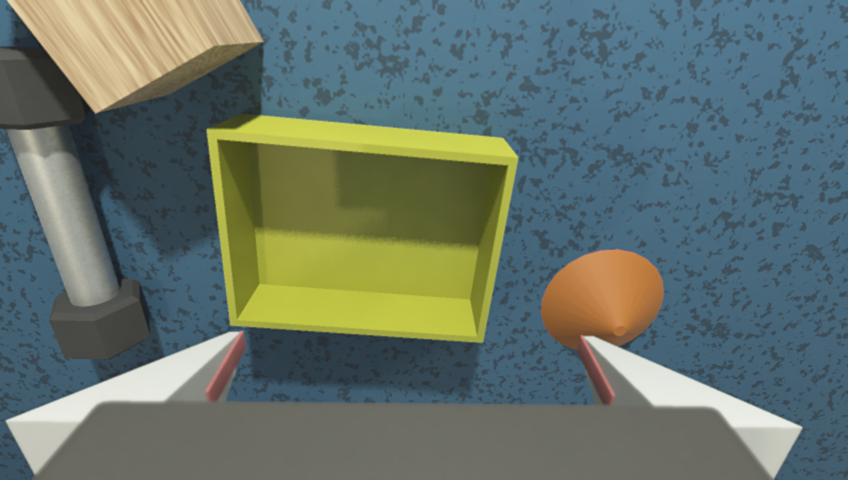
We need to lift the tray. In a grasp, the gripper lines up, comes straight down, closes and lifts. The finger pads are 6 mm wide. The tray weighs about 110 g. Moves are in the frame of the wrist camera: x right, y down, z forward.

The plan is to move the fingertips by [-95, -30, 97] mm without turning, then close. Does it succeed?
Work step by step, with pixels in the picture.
Open fingertips: [139, 239] and [333, 242]
Their height above the table: 33 mm
Way in: clear.
The fingers overlap it by 8 mm from their tips.
Width at the pads: 3 mm
Once gripped, the pads press on it head-on.
Weight: about 110 g
Center of mass: [367, 227], 69 mm horizontally from the middle of where it's gripped
The pads can hold that.
Answer: Yes.

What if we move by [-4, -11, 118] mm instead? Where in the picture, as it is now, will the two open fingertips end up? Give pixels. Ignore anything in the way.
[323, 272] and [499, 274]

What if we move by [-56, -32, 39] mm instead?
[141, 234] and [400, 239]

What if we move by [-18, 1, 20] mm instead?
[216, 328] and [507, 332]

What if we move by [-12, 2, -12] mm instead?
[184, 355] and [550, 359]

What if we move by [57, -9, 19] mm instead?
[432, 301] and [722, 305]

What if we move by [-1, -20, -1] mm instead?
[240, 274] and [576, 279]

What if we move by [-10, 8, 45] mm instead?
[266, 333] and [515, 336]
